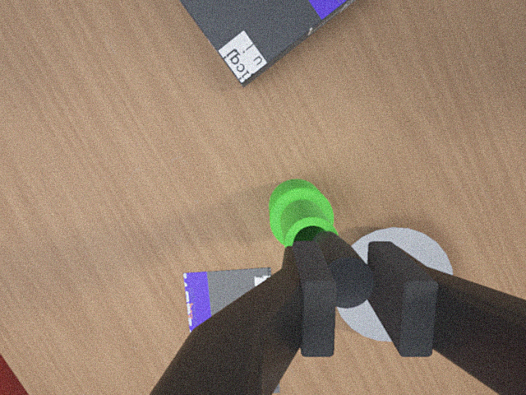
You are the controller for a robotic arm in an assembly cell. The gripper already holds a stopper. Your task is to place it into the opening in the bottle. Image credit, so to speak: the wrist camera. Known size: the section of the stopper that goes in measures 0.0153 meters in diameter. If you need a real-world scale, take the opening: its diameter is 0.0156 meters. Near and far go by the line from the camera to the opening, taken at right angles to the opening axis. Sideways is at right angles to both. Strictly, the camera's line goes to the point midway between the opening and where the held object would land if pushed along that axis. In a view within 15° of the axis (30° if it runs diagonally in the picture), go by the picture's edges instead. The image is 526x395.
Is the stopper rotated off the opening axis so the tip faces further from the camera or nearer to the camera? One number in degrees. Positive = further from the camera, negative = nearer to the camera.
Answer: 0

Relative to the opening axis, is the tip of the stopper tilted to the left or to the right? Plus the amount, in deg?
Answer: 0°
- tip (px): [326, 245]
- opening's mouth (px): [312, 244]
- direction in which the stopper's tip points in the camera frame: [0.00, -0.17, 0.99]
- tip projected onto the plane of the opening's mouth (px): [326, 244]
